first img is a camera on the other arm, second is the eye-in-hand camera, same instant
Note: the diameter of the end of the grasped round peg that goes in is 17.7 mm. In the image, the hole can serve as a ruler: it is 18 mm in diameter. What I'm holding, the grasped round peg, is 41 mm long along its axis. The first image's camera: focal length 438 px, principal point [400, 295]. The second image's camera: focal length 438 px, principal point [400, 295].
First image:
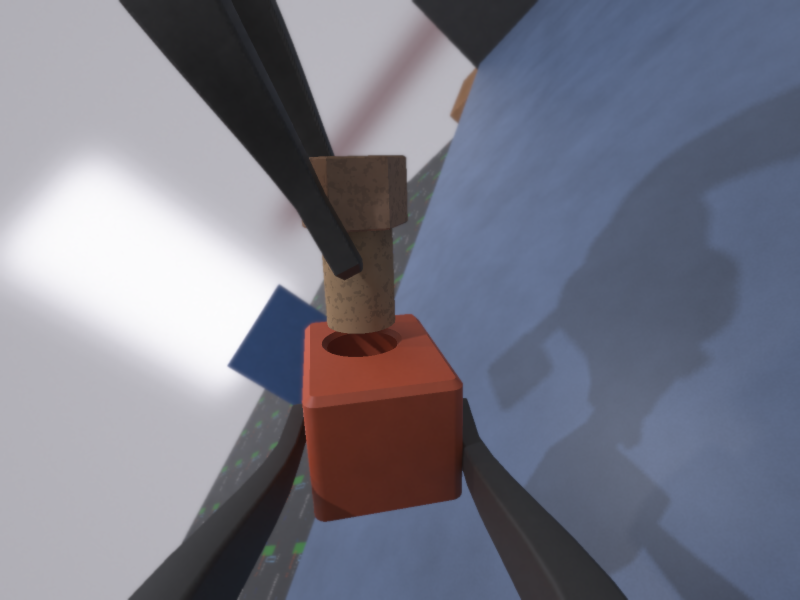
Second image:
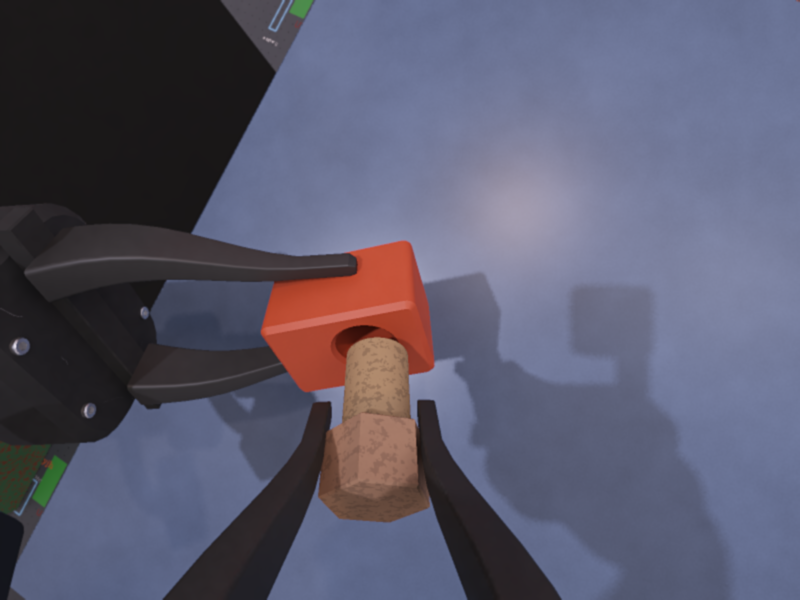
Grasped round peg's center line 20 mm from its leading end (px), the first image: [357, 245]
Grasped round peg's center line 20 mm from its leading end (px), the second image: [376, 419]
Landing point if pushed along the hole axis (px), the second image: [377, 346]

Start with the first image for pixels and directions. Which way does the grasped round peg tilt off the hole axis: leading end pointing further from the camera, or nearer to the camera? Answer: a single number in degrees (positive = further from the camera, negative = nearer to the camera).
0
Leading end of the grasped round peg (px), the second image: [377, 357]
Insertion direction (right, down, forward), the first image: [0.03, 0.96, 0.29]
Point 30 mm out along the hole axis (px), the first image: [354, 222]
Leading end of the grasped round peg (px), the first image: [361, 321]
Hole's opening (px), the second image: [365, 348]
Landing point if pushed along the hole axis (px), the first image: [362, 334]
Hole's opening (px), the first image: [362, 340]
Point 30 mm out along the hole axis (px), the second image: [361, 442]
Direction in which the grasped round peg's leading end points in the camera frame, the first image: [0.03, 0.96, 0.29]

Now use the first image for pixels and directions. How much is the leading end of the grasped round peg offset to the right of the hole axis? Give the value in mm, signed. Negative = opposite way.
0.2

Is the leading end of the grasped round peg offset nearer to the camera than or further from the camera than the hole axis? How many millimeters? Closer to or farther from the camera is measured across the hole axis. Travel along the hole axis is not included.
3.7 mm further

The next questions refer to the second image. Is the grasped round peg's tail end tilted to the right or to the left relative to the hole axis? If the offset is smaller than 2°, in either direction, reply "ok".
ok

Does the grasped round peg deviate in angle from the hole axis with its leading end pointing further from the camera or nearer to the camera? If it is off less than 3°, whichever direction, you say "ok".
ok

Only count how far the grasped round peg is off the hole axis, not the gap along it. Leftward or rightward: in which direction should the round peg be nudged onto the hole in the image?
Leftward

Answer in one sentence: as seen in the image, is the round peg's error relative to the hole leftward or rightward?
Its error is rightward.
